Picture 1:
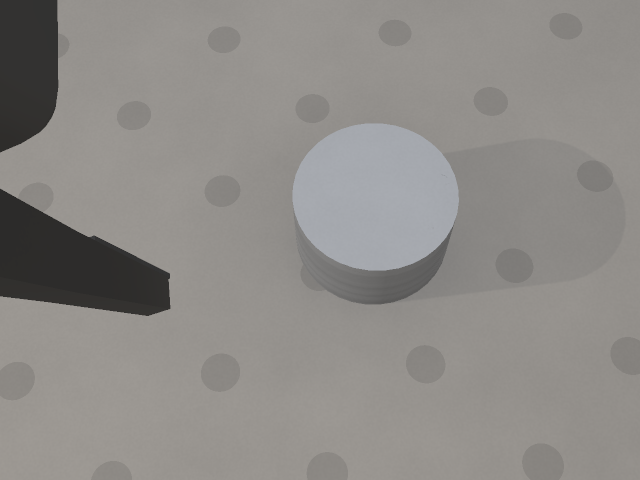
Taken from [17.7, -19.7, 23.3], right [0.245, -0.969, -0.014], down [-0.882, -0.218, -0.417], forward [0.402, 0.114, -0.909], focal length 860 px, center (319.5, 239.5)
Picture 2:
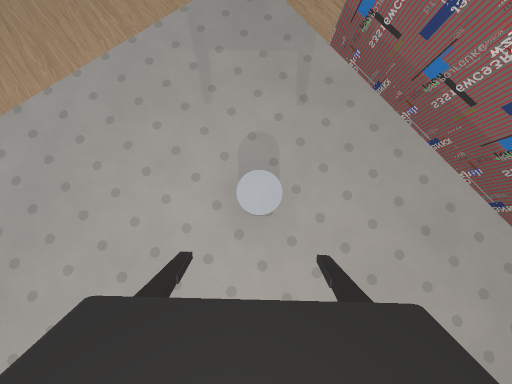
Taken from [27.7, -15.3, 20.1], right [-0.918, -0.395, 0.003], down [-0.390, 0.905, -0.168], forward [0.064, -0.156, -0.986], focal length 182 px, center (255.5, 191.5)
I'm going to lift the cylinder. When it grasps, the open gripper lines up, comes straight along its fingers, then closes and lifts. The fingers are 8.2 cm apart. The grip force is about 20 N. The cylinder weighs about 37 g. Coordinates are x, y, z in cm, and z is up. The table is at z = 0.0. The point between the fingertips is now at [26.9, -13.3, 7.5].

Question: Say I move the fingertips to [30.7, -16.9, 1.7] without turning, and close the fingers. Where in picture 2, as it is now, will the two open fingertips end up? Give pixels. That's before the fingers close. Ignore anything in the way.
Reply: [194, 196] and [275, 198]

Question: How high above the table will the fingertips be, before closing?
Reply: 1.7 cm

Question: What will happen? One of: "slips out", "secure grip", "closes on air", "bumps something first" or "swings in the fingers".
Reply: bumps something first

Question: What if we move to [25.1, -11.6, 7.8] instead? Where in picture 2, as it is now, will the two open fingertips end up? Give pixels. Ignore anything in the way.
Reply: [205, 293] and [336, 297]

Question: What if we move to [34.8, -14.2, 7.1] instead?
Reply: [103, 196] and [216, 199]

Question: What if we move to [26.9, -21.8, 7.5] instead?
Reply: [244, 143] and [356, 146]

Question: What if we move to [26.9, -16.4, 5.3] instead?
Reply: [219, 212] and [320, 215]

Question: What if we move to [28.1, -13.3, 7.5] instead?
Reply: [176, 246] and [299, 250]

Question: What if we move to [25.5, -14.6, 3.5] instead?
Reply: [229, 239] and [321, 242]

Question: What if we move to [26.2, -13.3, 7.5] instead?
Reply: [202, 259] and [327, 262]

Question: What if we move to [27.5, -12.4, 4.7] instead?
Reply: [193, 256] and [295, 258]
